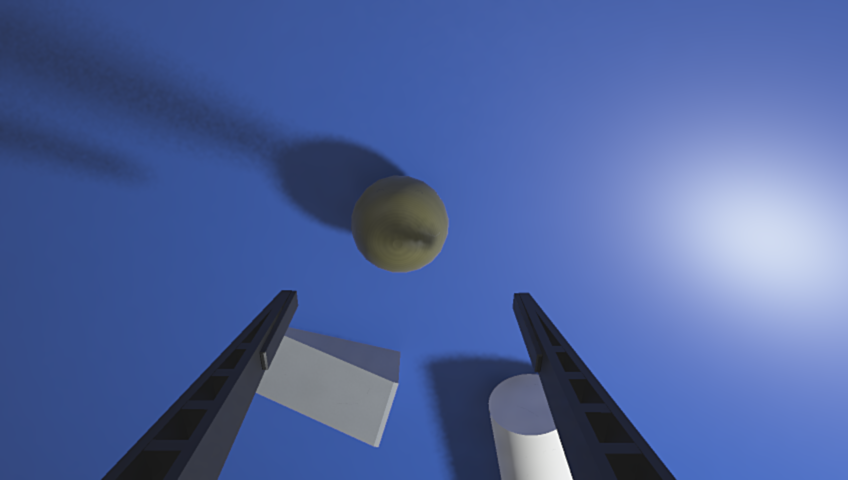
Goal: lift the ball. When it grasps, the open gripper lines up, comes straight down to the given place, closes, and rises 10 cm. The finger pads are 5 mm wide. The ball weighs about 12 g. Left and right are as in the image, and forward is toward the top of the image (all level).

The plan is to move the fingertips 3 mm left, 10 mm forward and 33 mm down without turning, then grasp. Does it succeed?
Yes
